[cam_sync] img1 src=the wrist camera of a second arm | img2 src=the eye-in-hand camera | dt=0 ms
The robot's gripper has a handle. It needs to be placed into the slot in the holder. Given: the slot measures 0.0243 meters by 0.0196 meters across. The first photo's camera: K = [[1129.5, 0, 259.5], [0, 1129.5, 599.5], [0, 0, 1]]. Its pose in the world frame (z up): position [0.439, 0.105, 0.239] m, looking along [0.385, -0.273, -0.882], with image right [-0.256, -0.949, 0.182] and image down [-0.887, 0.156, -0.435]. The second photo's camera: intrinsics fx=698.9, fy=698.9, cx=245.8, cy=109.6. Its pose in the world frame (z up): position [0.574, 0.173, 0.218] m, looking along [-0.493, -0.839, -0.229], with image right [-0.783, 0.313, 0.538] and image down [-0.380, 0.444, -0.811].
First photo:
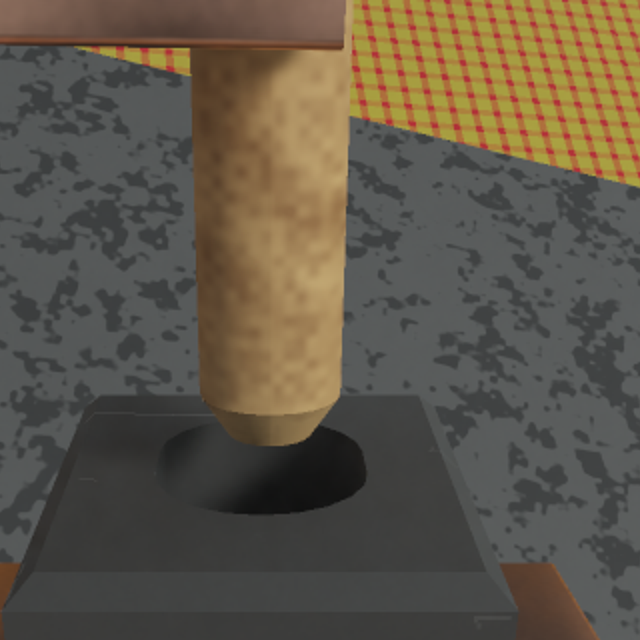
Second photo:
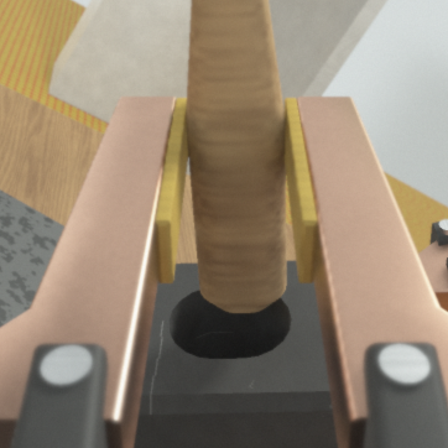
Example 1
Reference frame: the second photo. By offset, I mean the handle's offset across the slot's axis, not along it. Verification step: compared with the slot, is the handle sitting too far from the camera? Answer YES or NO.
YES

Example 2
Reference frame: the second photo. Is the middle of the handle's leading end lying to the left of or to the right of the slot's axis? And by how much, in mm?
right, 2.9 mm

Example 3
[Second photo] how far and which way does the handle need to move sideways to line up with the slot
2.9 mm left
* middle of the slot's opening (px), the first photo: (261, 462)
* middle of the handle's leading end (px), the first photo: (269, 426)
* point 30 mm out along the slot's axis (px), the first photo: (261, 118)
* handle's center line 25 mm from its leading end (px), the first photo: (270, 127)
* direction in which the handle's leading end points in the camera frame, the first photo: [0.00, 0.88, 0.48]
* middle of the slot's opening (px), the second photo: (229, 319)
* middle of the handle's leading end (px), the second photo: (243, 299)
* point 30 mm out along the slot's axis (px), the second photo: (222, 195)
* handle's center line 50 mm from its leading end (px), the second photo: (232, 67)
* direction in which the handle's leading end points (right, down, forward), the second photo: [0.03, 0.88, 0.47]
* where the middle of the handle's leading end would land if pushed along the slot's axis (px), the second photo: (244, 316)
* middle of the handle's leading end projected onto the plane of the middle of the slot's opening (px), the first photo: (269, 473)
